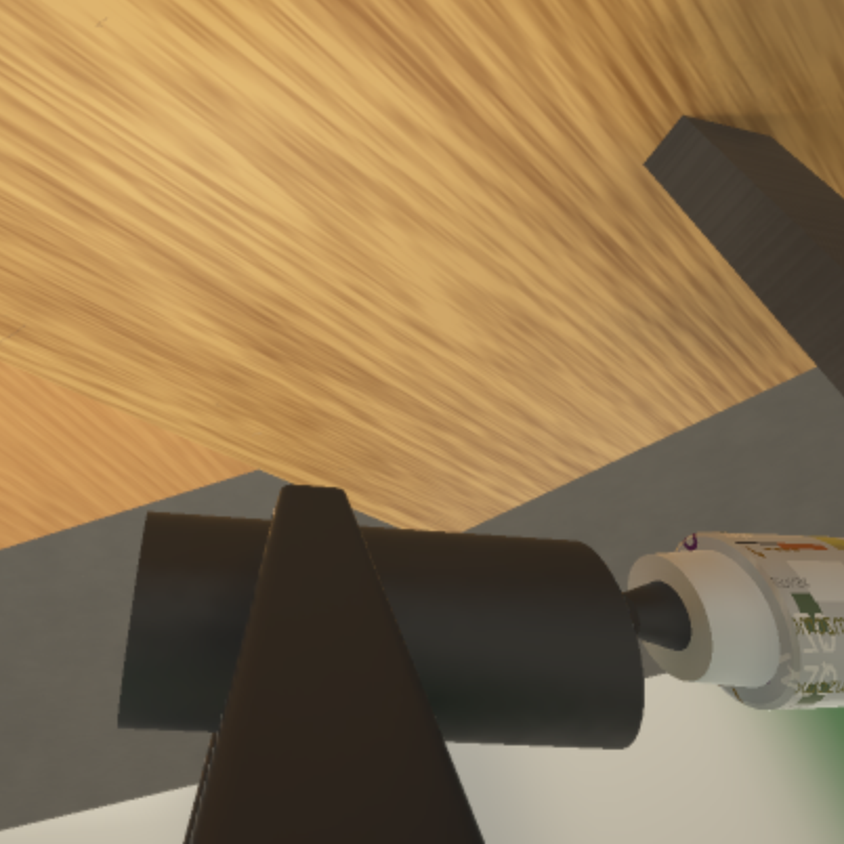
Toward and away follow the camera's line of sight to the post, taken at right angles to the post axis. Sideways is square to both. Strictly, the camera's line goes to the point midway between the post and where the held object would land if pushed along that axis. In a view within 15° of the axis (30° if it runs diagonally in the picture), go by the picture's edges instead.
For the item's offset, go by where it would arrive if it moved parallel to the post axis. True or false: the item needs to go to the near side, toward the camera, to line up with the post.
False

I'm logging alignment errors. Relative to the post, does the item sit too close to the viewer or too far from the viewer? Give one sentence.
It sits too close to the viewer.

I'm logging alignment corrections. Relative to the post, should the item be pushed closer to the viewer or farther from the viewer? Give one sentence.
It should be pushed farther from the viewer.

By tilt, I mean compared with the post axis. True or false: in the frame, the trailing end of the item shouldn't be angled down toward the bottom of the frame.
False

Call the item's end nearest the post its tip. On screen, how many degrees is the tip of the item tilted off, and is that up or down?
3°, down

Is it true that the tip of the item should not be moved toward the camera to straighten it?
Yes

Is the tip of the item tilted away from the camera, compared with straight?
No

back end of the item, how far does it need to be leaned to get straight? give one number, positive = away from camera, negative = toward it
-11°

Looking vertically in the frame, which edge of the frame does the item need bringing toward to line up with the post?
The top edge
